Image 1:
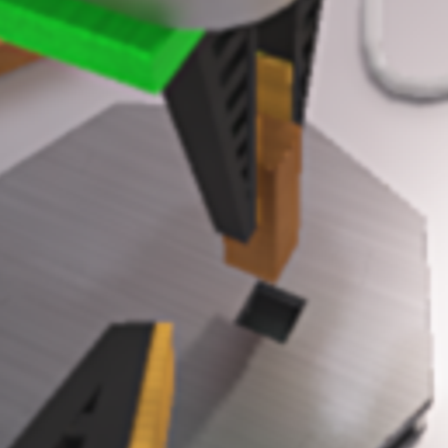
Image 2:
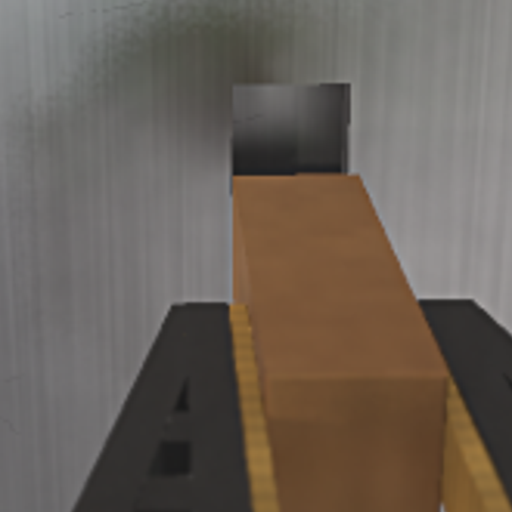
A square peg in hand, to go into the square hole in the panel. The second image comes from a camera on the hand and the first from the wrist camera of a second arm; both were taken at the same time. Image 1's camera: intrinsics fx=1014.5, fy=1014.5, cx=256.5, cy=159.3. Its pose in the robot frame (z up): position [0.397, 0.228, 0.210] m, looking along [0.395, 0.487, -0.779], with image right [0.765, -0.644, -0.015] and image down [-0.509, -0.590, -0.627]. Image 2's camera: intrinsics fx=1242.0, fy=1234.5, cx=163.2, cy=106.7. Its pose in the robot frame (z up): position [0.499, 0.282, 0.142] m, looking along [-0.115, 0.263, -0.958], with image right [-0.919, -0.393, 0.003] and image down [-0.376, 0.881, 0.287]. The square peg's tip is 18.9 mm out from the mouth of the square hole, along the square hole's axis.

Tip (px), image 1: (262, 253)
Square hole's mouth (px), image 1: (271, 311)
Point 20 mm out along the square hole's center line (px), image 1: (270, 261)
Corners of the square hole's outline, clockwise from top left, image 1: (257, 279), (308, 299), (284, 345), (232, 323)
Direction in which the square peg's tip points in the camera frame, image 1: [0.01, 0.63, 0.78]
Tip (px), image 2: (294, 232)
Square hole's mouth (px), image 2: (290, 140)
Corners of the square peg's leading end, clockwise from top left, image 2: (232, 174), (358, 173), (354, 288), (232, 289)
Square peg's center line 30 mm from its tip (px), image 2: (340, 399)
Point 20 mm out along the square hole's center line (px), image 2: (313, 209)
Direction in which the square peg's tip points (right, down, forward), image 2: [0.00, -0.29, 0.96]
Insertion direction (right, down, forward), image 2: [0.00, -0.29, 0.96]
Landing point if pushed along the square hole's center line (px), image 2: (275, 164)
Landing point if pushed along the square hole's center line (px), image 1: (263, 301)
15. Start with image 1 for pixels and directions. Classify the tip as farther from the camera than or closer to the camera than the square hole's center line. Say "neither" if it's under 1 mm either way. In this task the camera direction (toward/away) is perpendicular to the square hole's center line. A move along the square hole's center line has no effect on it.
Farther
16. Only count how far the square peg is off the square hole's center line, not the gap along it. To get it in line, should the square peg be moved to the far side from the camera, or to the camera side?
To the camera side, 3 mm.
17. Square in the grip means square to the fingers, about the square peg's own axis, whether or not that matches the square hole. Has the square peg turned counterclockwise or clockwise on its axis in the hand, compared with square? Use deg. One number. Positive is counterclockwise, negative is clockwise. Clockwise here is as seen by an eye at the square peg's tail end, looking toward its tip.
0
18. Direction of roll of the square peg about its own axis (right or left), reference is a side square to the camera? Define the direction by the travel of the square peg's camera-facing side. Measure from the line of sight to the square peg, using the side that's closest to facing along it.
Left
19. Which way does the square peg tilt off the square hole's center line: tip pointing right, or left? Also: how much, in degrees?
0 deg
